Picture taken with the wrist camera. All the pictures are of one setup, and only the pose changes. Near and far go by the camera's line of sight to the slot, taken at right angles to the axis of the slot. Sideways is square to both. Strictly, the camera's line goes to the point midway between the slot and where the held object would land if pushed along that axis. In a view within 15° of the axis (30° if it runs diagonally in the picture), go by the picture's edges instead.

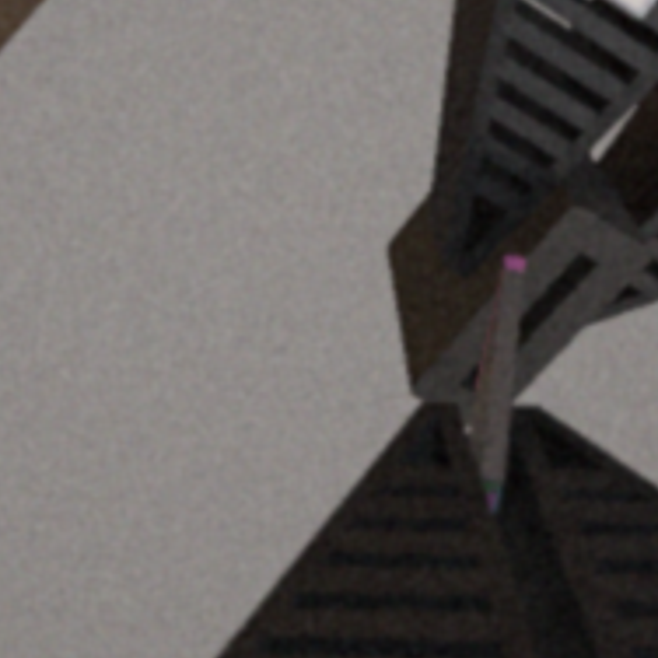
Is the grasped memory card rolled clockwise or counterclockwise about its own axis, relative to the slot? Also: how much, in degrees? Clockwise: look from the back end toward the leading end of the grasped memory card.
Counterclockwise, 29.1°
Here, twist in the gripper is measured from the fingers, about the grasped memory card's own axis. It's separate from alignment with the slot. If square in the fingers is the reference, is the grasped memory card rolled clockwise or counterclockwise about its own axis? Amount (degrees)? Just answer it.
Clockwise, 1.6°
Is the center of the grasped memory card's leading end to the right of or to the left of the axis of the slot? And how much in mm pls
Left, 3.3 mm
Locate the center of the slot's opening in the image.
[526, 326]

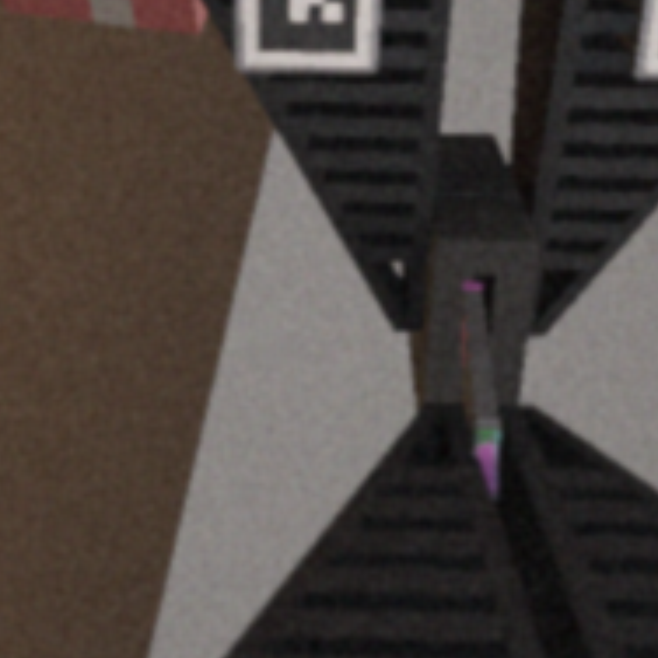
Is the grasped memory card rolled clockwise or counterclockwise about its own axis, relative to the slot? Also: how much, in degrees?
Counterclockwise, 3.5°
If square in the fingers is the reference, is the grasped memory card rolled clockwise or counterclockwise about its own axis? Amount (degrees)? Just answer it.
Counterclockwise, 3.0°
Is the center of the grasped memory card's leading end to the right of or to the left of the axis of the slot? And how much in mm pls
Left, 1.0 mm
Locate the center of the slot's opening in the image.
[476, 356]

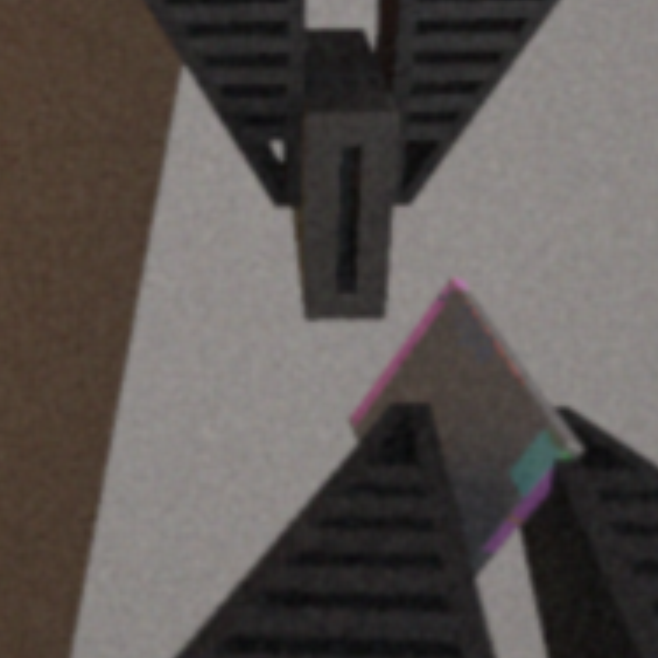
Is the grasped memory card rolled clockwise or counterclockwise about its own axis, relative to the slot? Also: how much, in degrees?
Clockwise, 31.6°
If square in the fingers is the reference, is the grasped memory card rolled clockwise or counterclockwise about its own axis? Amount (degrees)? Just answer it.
Clockwise, 31.5°
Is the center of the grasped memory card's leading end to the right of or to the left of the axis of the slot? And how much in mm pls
Right, 3.3 mm
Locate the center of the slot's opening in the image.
[348, 222]

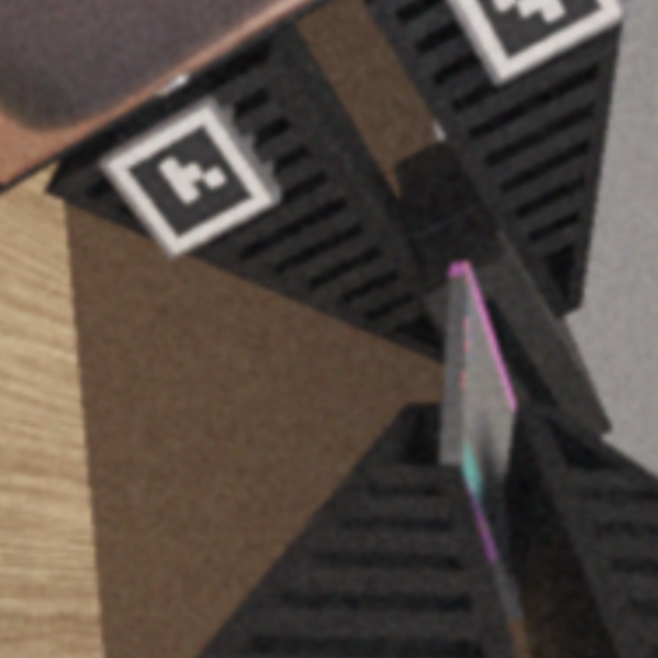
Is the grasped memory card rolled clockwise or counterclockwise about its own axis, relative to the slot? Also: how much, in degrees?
Clockwise, 11.2°
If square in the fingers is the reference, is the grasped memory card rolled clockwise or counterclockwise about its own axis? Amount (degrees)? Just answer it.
Counterclockwise, 20.7°
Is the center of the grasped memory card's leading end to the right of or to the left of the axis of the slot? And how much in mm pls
Left, 3.4 mm
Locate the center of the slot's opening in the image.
[521, 366]

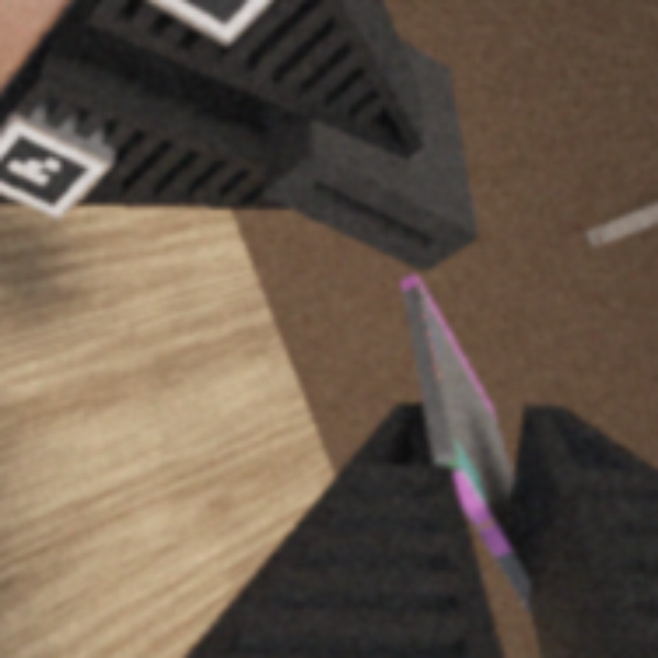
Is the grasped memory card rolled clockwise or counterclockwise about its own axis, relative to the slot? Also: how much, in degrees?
Clockwise, 23.7°
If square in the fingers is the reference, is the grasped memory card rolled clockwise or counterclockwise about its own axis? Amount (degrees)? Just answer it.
Counterclockwise, 28.8°
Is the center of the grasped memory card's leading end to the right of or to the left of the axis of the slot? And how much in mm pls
Right, 8.4 mm
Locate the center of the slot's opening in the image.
[374, 216]

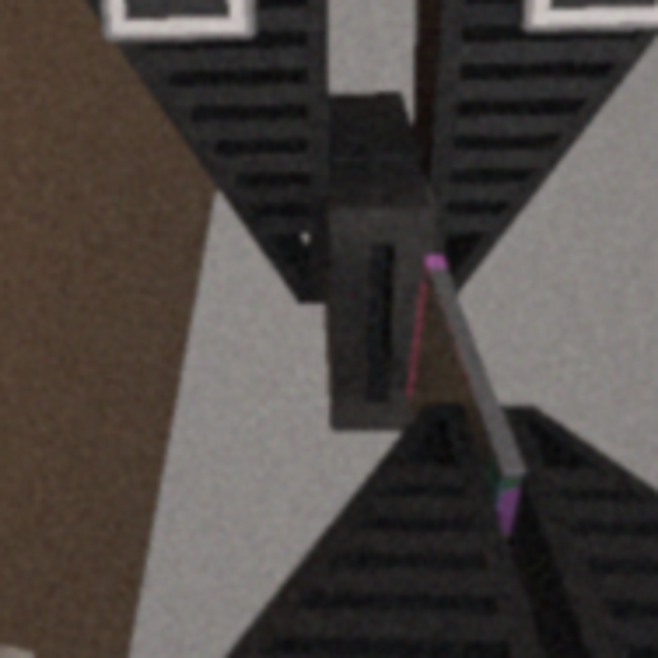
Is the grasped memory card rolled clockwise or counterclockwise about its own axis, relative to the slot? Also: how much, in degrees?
Clockwise, 1.5°
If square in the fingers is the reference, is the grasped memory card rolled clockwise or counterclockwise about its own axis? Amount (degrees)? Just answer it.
Clockwise, 0.6°
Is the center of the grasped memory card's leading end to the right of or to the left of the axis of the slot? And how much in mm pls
Right, 5.3 mm
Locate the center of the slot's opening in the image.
[380, 327]

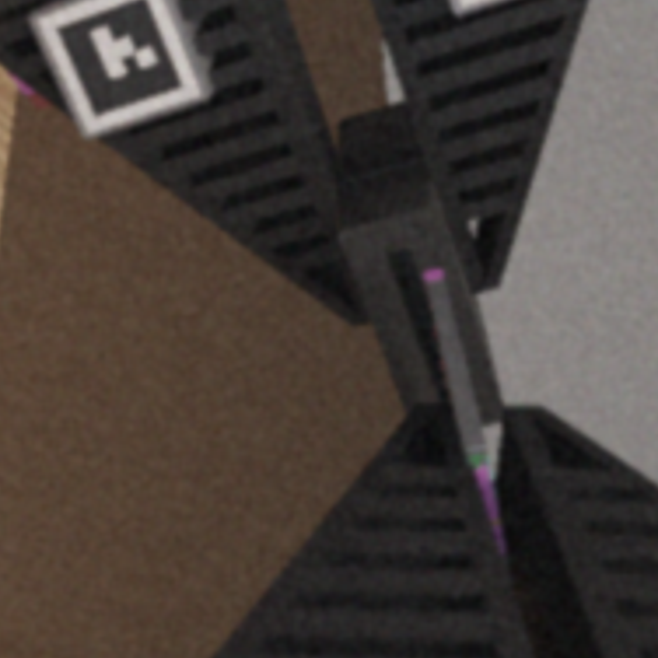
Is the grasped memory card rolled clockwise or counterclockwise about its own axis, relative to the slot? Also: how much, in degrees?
Clockwise, 7.0°
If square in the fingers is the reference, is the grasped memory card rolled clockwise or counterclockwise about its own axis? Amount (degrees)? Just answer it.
Counterclockwise, 13.3°
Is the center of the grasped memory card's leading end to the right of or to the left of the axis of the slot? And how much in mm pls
Right, 2.3 mm
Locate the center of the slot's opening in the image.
[426, 330]

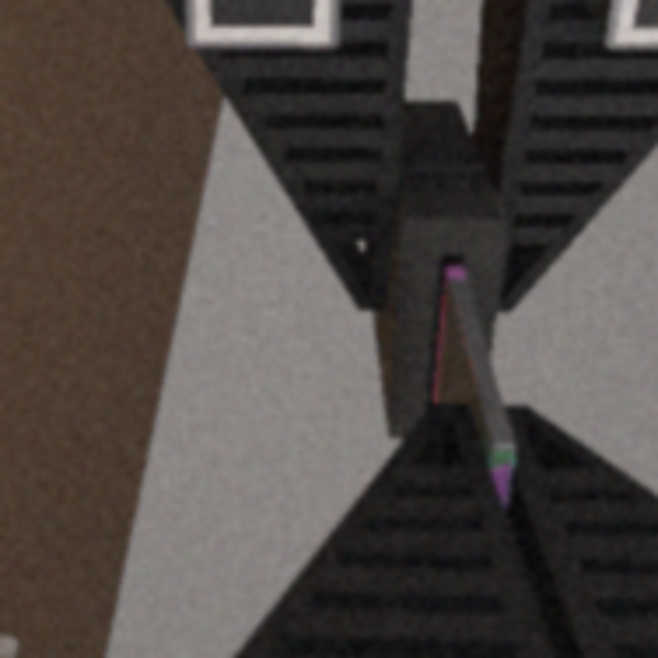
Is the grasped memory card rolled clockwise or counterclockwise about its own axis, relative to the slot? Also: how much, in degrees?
0.0°
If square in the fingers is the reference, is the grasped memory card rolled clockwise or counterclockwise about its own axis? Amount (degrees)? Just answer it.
0.0°
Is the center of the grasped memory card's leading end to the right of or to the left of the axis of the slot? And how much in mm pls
0.0 mm
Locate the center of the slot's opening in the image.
[444, 336]
